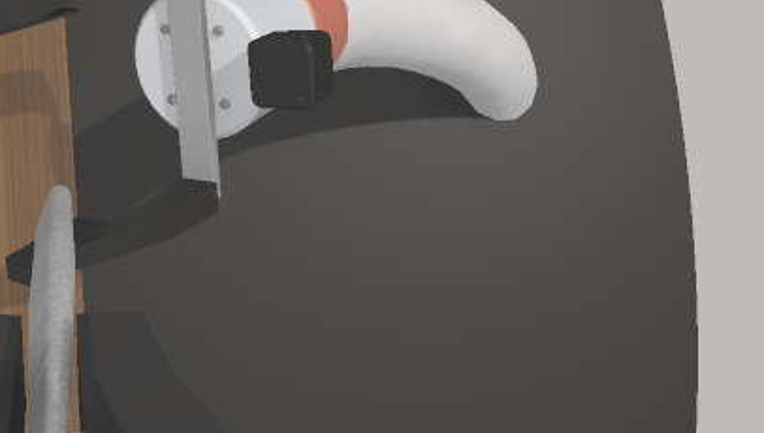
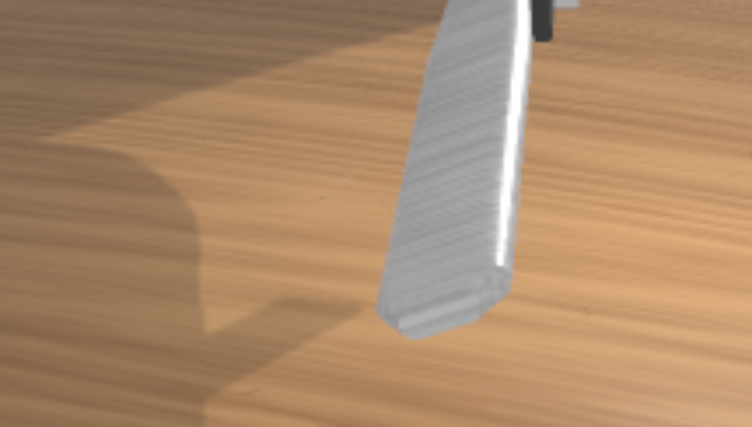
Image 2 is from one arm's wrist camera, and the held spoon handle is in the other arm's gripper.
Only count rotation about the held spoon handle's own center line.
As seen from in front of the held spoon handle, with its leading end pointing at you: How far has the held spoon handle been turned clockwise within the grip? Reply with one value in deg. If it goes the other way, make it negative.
-20
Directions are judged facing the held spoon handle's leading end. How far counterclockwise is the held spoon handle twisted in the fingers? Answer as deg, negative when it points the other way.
20
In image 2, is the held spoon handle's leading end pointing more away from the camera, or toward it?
toward
